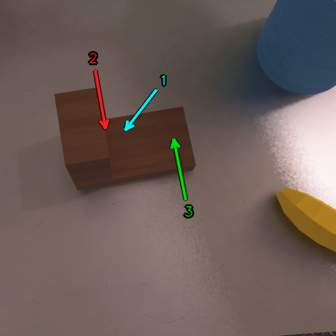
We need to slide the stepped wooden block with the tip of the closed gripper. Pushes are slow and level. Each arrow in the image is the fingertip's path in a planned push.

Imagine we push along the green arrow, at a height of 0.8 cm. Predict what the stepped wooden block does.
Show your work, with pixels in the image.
The push goes from (185, 199) to (173, 139).
In the image, it goes mostly up.
The center of mass is at (109, 144). Projected to the push's height, it's at (109, 151).
The push's line passes right of the center of mass.
Pushing up, right of the center of mass, turns it counterclockwise.
Answer: It slides, and turns counterclockwise by about 25° (seen from above).
